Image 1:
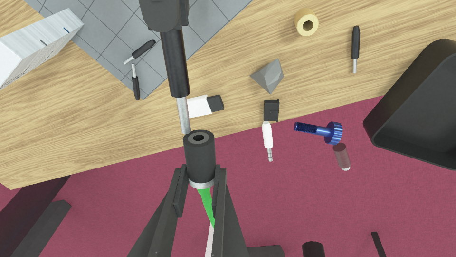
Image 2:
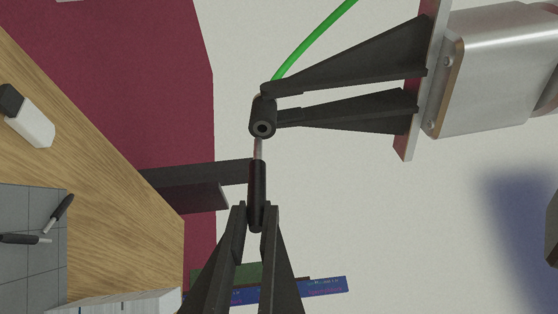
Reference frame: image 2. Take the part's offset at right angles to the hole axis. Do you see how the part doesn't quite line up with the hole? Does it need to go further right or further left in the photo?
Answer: It needs to go further right.

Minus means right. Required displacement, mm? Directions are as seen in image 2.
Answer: -1 mm

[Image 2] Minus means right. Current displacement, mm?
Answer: 1 mm

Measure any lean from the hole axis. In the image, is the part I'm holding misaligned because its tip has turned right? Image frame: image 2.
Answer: No

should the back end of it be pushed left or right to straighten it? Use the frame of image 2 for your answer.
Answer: left

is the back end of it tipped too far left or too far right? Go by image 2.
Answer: right

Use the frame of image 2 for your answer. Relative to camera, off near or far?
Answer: Far

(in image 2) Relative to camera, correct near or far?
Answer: Near
